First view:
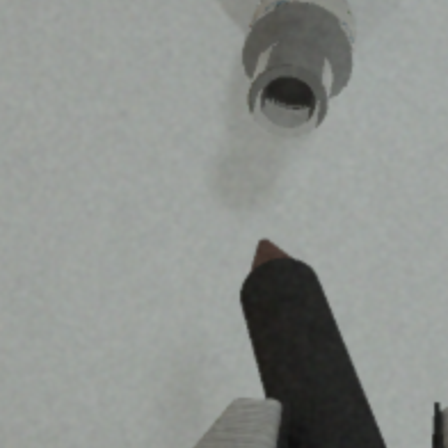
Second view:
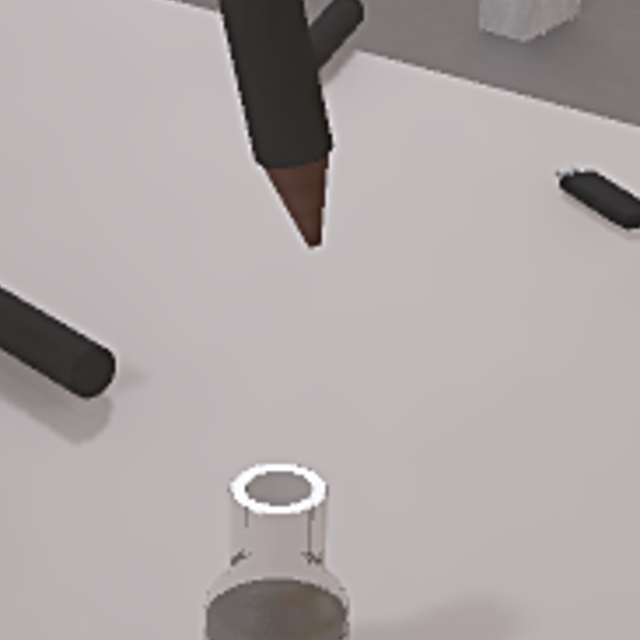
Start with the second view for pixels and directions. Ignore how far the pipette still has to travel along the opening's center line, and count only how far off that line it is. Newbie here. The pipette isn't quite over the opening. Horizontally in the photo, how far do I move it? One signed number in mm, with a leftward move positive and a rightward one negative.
+5.2 mm

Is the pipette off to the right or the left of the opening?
It's off to the right.

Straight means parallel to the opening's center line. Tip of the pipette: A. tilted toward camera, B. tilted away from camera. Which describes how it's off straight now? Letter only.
A

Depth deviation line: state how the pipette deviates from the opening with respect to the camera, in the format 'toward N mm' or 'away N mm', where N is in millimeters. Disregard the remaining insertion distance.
away 6.5 mm

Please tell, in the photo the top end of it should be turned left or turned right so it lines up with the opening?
right

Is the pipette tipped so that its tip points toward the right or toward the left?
Its tip points toward the right.

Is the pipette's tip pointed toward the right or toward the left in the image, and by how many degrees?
Toward the right, 13°
